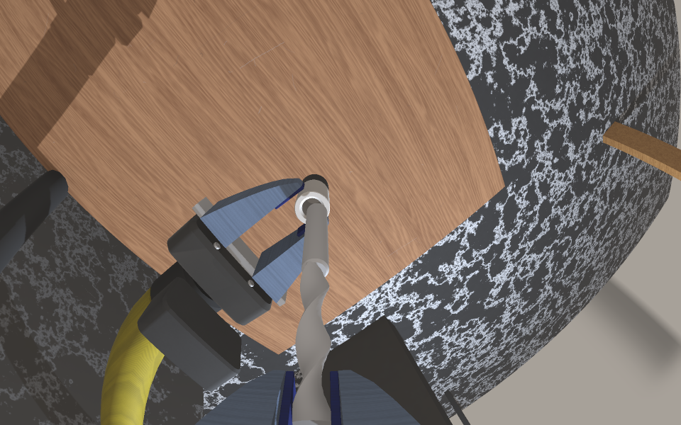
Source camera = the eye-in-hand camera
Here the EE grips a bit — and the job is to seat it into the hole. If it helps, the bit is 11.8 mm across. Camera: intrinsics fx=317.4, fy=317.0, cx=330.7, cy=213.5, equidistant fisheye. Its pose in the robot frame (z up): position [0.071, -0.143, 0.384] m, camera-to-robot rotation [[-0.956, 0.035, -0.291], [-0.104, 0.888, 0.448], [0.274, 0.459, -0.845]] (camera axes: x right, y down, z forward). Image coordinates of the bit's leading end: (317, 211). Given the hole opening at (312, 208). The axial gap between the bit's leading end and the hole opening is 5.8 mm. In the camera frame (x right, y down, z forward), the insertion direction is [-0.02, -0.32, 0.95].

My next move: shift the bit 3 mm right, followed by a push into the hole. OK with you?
No. That move goes the wrong way. Swing the bit's tail end 9° closer to the camera, pivoting on its leading end. Shift the bit 3 mm left. Then push it straight in.
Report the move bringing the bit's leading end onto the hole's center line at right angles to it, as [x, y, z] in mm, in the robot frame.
[3.0, 0.4, -0.8]
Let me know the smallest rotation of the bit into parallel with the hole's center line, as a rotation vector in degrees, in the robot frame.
[8, 1, -2]
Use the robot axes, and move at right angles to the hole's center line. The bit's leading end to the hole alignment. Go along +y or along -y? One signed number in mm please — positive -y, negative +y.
0
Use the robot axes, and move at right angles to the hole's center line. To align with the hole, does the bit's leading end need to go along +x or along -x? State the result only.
+x
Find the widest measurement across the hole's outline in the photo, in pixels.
21
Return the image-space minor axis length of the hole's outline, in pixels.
19
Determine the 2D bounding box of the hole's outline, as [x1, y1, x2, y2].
[301, 198, 322, 218]
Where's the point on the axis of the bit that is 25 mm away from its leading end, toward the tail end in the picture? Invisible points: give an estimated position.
(316, 233)
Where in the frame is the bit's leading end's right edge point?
(325, 212)
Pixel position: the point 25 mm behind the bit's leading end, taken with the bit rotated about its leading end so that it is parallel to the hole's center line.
(316, 226)
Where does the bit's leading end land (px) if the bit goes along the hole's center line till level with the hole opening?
(317, 208)
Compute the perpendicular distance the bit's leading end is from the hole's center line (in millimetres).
3
